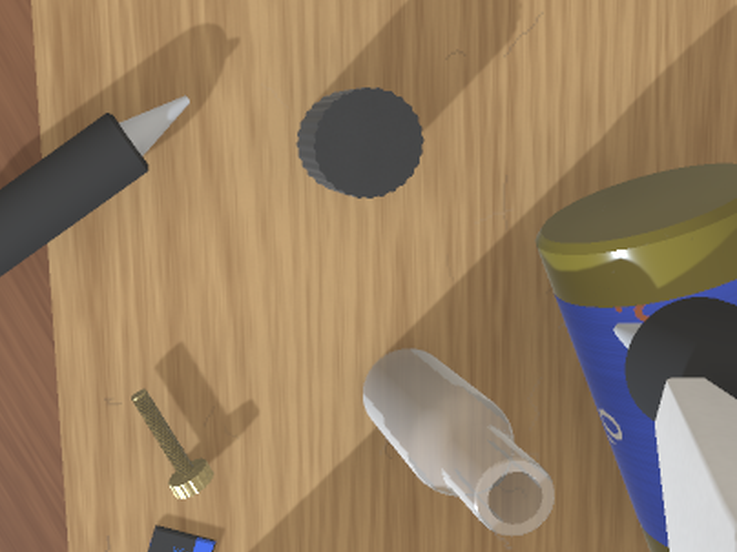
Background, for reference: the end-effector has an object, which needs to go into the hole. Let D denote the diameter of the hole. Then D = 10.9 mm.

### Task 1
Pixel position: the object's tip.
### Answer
[620, 329]

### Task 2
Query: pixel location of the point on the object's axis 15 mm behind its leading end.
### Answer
[678, 356]

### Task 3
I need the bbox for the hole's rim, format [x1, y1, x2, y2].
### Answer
[488, 471, 542, 524]

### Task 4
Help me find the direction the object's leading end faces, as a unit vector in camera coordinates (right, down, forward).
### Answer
[0.01, -0.13, 0.99]

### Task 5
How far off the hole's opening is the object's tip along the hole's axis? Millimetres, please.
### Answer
34.4 mm

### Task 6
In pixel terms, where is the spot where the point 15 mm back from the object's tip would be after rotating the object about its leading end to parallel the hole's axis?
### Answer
[684, 356]

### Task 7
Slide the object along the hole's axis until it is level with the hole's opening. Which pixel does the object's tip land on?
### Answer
[518, 286]

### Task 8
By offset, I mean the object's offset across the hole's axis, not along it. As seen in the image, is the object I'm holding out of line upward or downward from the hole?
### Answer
upward

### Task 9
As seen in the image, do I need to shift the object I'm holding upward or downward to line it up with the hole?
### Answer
downward

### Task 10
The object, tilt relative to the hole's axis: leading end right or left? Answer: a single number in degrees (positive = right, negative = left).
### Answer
3

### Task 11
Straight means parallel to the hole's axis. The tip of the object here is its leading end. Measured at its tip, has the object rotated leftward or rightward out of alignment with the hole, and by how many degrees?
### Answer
Rightward, 3°
